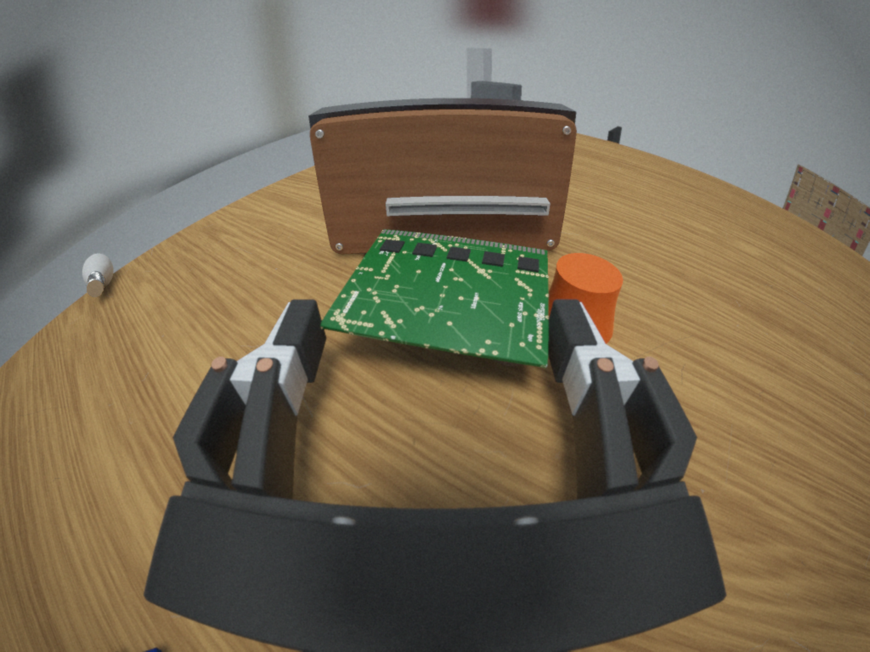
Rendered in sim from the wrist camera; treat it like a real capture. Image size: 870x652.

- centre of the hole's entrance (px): (469, 207)
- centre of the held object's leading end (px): (463, 239)
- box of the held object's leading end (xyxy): [386, 229, 544, 252]
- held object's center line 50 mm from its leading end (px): (437, 315)
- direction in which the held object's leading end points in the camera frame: [0.23, -0.68, 0.69]
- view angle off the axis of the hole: 25°
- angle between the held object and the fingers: 13°
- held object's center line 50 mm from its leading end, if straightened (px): (473, 315)
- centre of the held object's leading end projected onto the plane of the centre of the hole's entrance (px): (460, 220)

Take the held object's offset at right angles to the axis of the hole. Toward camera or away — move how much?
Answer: 6 mm toward the camera.

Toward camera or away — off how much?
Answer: 6 mm away from the camera.

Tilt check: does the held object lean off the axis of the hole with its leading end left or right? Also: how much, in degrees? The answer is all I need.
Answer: right, 13°

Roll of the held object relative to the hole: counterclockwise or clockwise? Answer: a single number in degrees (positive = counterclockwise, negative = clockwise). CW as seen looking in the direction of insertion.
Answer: -1

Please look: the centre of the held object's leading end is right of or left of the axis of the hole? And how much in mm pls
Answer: left, 5 mm

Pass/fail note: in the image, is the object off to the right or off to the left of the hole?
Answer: Off to the left
